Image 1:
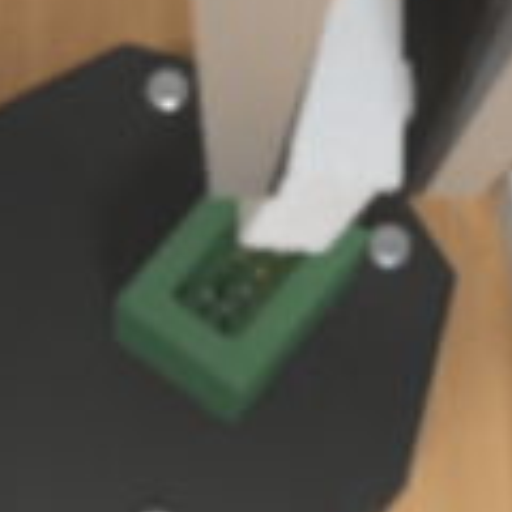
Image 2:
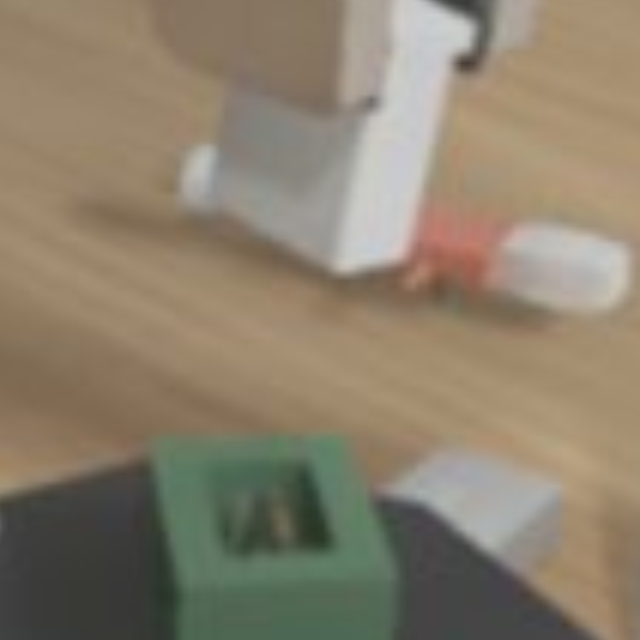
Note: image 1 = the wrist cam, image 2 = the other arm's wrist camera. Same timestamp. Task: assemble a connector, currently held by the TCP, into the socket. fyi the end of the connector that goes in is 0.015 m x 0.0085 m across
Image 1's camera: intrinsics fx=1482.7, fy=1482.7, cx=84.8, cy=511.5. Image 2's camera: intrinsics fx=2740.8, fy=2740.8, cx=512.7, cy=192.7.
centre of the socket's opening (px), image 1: (244, 267)
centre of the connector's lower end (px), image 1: (284, 173)
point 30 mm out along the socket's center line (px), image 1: (277, 132)
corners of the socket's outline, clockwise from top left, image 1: (253, 192), (320, 239), (234, 344), (167, 295)
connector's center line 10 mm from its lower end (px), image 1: (313, 129)
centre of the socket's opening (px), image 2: (267, 506)
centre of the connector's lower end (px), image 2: (304, 229)
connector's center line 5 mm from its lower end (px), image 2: (317, 171)
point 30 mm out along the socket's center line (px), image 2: (283, 169)
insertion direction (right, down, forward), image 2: [-0.08, 0.92, 0.39]
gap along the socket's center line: 25 mm
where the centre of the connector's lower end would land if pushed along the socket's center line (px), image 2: (290, 507)
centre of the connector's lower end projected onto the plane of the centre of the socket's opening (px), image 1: (254, 279)
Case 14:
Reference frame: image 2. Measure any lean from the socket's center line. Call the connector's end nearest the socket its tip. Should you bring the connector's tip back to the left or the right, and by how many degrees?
The right, 9°
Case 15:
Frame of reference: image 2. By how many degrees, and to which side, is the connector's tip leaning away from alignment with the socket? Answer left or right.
9 degrees, left
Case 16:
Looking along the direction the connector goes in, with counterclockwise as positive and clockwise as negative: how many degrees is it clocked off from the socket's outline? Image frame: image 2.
37°
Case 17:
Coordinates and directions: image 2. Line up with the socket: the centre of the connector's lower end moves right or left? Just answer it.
left
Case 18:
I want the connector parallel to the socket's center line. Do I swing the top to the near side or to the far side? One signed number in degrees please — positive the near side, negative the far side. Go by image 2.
2
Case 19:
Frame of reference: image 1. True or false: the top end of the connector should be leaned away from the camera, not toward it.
True
